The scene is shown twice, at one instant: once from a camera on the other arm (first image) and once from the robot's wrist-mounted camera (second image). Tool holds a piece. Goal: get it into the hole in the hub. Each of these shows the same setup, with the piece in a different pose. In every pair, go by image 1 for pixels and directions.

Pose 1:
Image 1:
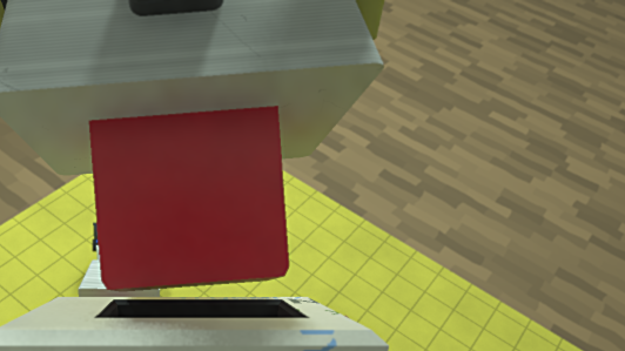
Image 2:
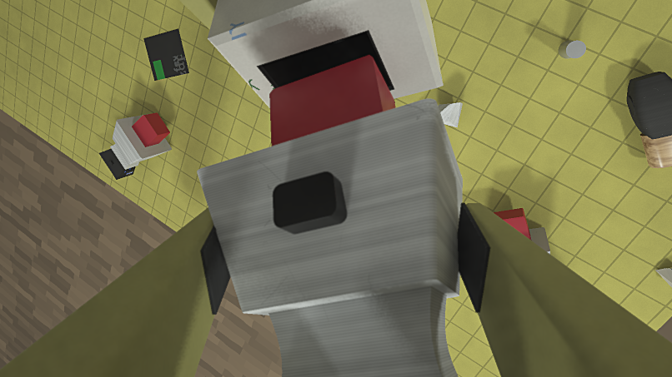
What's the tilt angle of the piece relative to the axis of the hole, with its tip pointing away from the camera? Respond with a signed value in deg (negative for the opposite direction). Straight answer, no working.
-7
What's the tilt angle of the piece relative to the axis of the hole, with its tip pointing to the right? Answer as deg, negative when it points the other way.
4
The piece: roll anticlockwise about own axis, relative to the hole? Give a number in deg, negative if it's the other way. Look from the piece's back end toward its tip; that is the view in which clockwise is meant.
0
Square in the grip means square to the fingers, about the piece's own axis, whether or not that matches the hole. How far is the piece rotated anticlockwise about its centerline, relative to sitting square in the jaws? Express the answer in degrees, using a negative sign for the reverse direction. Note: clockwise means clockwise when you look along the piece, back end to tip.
21

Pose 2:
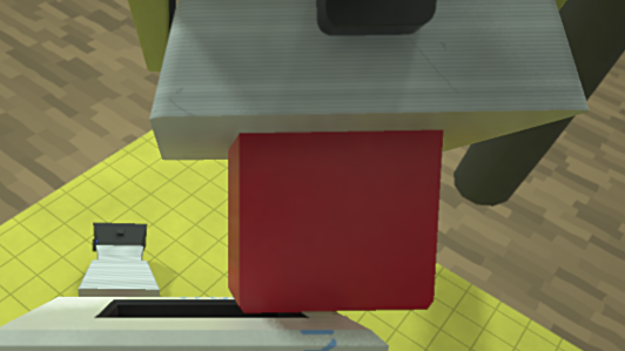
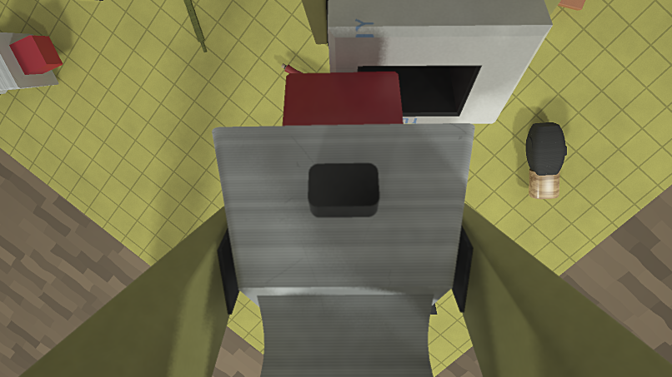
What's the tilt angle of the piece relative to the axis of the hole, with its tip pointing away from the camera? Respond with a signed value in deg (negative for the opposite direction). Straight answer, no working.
1
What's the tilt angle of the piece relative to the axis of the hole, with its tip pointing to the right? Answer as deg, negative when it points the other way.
1
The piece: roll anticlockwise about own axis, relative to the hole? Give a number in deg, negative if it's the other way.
0
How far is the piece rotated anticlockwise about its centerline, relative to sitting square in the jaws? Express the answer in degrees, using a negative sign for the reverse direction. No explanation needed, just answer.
0
